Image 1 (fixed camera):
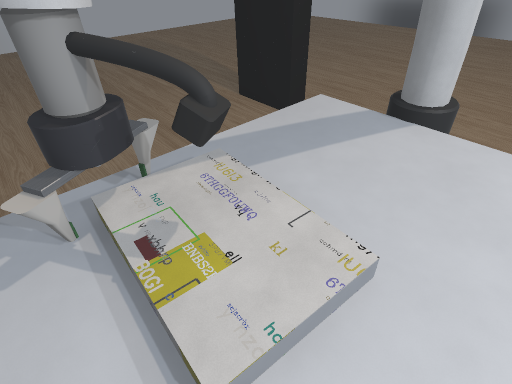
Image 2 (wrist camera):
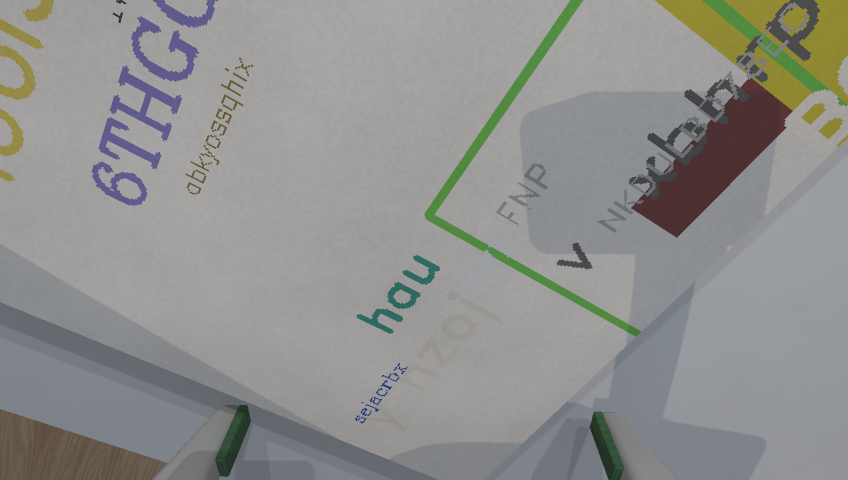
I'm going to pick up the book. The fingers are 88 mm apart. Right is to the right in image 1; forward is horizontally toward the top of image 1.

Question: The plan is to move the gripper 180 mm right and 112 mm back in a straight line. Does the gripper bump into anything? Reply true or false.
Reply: true
